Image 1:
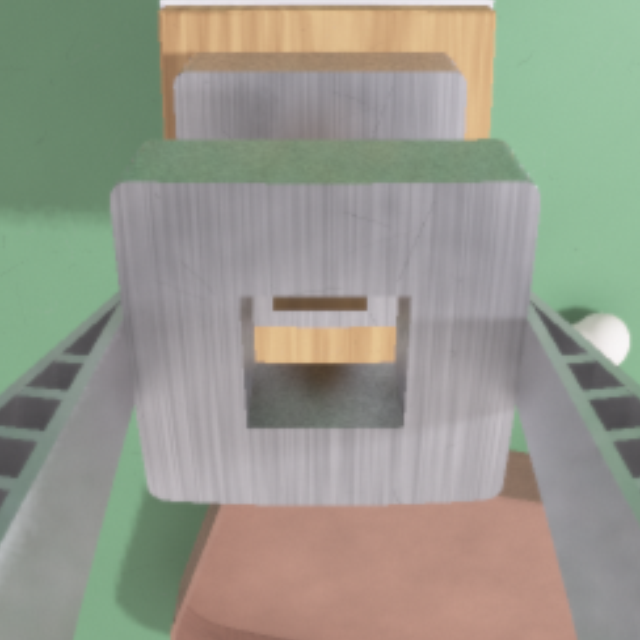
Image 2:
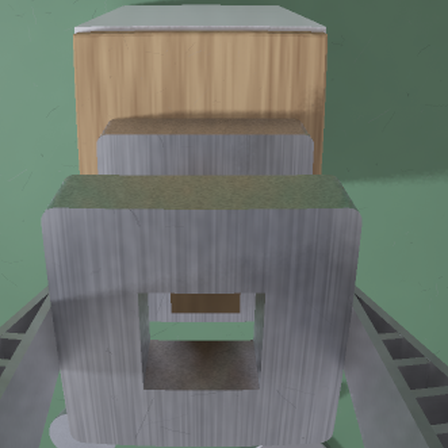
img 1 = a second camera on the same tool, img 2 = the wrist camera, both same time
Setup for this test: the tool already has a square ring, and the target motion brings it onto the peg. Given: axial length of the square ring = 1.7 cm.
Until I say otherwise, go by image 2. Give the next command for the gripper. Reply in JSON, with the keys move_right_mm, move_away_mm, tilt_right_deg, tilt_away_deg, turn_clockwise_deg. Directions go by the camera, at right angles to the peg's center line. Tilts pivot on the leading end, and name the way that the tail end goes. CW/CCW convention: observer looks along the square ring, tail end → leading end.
{"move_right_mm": 0.8, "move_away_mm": 1.5, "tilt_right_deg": 0, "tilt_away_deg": 0, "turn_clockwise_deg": 0}
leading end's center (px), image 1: (325, 304)
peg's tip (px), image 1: (319, 270)
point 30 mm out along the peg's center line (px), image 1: (318, 381)
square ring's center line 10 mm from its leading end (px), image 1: (325, 340)
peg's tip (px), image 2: (205, 283)
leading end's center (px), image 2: (201, 297)
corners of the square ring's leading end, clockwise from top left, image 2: (61, 173), (341, 173), (318, 392), (84, 391)
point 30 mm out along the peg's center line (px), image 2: (206, 369)
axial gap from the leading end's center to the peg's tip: 8.1 mm
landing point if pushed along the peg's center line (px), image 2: (201, 277)
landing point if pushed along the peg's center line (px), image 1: (325, 278)

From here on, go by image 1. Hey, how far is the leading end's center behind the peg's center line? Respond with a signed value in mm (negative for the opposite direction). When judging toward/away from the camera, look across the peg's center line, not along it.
1.5
